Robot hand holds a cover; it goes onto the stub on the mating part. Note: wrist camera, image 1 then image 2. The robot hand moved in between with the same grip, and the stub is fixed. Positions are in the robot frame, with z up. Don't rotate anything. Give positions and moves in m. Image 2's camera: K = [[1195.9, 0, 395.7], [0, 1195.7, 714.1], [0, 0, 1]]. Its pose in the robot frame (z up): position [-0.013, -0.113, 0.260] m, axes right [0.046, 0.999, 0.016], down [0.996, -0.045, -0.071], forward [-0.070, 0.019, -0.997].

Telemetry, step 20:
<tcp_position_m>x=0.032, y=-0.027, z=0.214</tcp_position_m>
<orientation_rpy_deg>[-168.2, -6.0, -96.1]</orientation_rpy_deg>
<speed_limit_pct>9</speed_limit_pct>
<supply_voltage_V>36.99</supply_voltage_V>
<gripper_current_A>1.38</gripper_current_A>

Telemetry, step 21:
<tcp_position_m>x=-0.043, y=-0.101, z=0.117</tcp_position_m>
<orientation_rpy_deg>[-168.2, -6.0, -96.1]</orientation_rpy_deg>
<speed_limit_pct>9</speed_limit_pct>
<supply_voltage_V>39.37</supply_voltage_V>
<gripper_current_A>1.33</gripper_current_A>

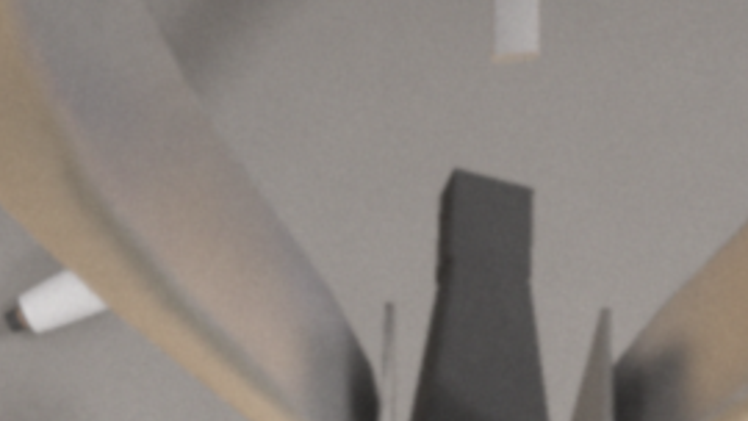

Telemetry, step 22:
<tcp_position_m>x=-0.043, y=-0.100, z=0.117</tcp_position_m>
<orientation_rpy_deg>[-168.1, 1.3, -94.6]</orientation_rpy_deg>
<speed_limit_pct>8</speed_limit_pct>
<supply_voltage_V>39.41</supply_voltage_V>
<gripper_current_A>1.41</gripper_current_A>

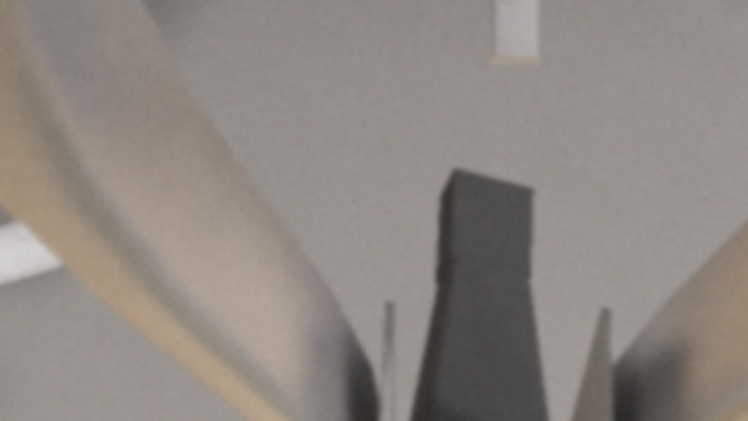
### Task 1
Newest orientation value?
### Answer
[-168.1, 1.3, -94.6]
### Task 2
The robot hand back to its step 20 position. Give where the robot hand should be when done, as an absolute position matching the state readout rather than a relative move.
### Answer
x=0.032, y=-0.027, z=0.214
